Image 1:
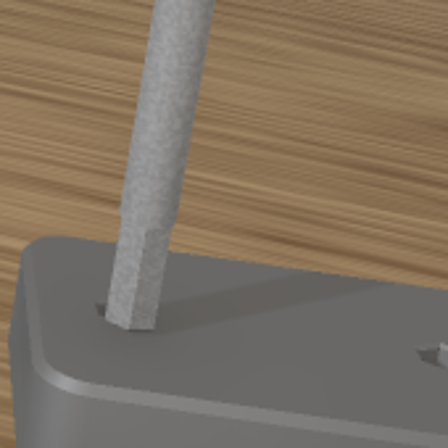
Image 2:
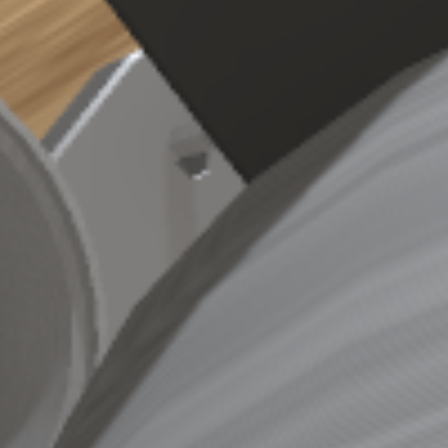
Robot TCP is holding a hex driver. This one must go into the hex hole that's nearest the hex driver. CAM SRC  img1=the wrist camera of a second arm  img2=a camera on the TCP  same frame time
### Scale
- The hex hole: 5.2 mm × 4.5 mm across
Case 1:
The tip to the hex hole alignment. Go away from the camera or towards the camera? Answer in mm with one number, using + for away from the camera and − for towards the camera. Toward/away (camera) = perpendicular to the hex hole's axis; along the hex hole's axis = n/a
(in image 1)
3

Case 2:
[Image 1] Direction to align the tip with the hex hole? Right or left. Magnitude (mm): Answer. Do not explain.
left, 1 mm

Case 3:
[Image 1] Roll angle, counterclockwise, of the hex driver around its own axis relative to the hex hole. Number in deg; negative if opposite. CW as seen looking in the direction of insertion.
-7

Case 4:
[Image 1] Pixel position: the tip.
[129, 321]

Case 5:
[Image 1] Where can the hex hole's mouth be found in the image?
[125, 311]

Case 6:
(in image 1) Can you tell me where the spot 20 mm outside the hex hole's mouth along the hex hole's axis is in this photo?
[161, 104]

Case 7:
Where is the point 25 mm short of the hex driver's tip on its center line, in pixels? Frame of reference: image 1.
[175, 56]

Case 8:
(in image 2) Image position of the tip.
[180, 142]

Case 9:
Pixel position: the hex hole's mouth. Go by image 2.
[194, 158]

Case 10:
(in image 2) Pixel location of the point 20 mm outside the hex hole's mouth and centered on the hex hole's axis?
[278, 131]

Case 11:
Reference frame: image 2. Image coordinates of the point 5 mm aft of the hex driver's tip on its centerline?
[200, 136]

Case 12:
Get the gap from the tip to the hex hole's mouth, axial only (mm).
0 mm

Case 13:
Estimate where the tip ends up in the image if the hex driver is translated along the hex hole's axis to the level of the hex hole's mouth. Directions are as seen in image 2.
[179, 143]

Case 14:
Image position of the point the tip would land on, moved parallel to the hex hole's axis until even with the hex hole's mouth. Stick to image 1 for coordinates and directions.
[128, 326]
